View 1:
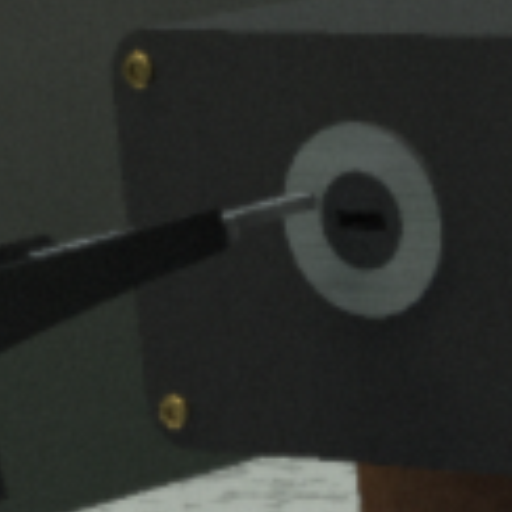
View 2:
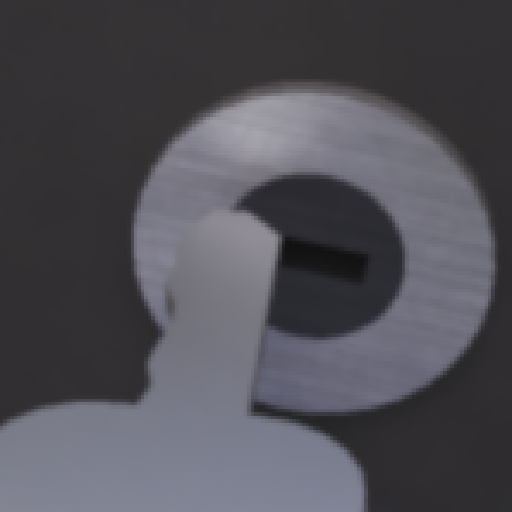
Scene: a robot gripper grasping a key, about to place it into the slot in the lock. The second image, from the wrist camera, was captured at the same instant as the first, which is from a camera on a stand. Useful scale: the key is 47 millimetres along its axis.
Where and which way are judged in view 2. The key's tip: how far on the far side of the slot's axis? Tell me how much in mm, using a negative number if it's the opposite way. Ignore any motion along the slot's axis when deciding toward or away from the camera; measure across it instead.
-2.8
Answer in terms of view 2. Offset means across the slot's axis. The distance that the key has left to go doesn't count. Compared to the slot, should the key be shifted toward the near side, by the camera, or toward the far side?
Toward the far side, 2.8 mm.
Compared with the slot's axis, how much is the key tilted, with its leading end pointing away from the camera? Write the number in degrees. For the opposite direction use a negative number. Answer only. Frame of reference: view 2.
0
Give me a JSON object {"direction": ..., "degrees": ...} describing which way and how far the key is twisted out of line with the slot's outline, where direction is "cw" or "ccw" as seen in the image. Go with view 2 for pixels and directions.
{"direction": "ccw", "degrees": 8}
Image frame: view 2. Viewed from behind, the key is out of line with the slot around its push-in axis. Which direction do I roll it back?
Clockwise
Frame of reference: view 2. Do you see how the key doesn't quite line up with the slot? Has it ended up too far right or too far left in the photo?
It's ended up too far left.
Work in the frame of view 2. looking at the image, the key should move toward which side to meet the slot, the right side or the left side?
the right side
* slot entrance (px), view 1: (361, 220)
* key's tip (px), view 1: (308, 199)
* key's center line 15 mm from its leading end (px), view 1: (238, 218)
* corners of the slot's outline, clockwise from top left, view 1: (336, 210), (384, 212), (386, 231), (338, 228)
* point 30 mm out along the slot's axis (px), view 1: (214, 260)
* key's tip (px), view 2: (231, 222)
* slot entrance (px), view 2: (311, 257)
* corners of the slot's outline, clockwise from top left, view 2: (260, 230), (369, 254), (362, 284), (254, 259)
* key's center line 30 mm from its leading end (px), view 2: (171, 482)
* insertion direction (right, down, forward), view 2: [0.14, -0.36, 0.92]
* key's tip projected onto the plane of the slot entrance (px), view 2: (237, 200)
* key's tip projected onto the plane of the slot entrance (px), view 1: (323, 195)
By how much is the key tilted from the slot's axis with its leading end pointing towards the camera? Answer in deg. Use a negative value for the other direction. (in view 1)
-2
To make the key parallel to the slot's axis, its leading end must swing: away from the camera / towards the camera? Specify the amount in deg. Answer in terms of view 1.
towards, 2°
